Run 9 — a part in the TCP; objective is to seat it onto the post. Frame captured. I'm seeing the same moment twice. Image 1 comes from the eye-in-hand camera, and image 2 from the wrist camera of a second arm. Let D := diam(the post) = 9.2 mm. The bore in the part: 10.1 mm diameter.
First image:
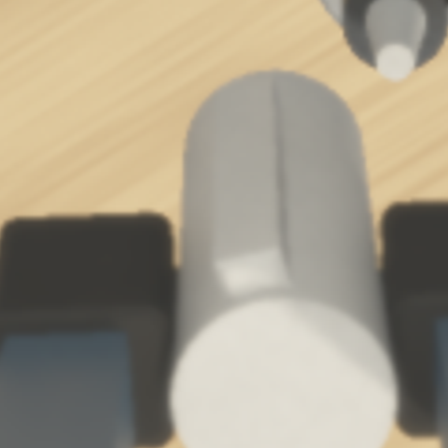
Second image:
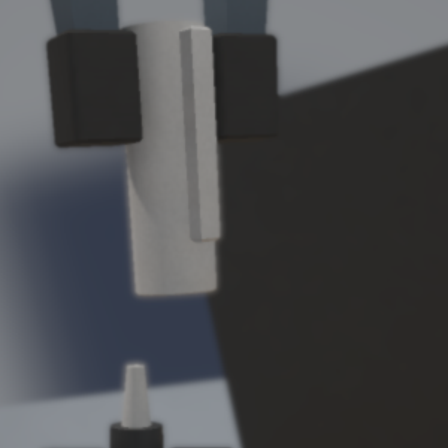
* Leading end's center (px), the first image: (273, 152)
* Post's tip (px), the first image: (395, 62)
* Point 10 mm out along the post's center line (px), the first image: (395, 111)
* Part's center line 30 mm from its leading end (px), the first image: (281, 341)
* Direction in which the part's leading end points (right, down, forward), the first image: [-0.04, -0.41, 0.91]
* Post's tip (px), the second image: (135, 365)
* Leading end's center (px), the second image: (176, 292)
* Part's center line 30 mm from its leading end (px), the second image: (164, 84)
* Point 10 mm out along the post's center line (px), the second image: (134, 298)
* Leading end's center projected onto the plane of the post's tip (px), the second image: (176, 360)
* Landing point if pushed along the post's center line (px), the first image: (280, 99)

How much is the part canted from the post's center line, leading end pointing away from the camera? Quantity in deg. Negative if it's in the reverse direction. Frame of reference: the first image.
0

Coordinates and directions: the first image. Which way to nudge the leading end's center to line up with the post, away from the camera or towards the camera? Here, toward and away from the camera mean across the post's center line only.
Towards

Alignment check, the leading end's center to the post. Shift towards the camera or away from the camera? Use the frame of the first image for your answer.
Towards

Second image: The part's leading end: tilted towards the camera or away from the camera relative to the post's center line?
Away

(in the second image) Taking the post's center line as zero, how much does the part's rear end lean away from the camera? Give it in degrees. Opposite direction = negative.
-2

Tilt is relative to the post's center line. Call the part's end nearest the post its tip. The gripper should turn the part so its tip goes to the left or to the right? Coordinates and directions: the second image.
So the tip goes to the left.
